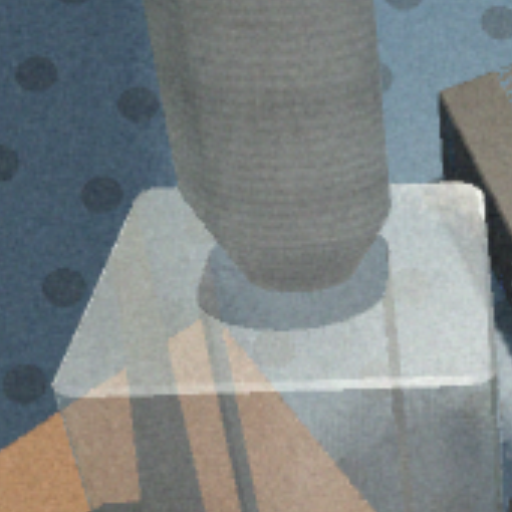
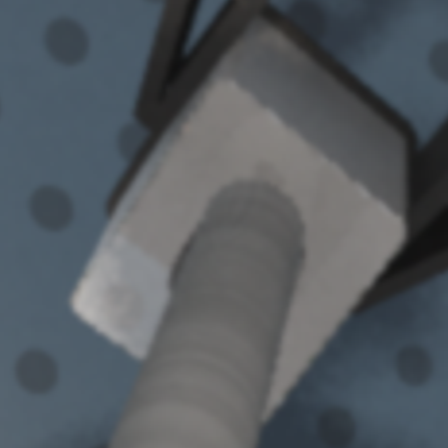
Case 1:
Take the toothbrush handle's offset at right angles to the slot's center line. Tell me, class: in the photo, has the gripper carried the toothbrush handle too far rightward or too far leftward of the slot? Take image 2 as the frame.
It has carried it too far rightward.

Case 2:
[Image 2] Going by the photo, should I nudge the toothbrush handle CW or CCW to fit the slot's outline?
Nudge it 23° CW.

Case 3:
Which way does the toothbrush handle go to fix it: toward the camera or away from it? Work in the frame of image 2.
Away from the camera, 3.7 mm.

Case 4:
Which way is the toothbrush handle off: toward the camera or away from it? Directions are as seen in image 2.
Toward the camera, 3.7 mm.

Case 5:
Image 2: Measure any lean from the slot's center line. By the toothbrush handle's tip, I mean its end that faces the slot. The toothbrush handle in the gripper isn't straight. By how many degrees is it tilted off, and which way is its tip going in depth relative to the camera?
2°, tip toward the camera

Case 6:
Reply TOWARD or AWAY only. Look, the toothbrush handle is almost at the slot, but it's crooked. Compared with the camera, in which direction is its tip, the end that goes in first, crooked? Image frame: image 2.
TOWARD
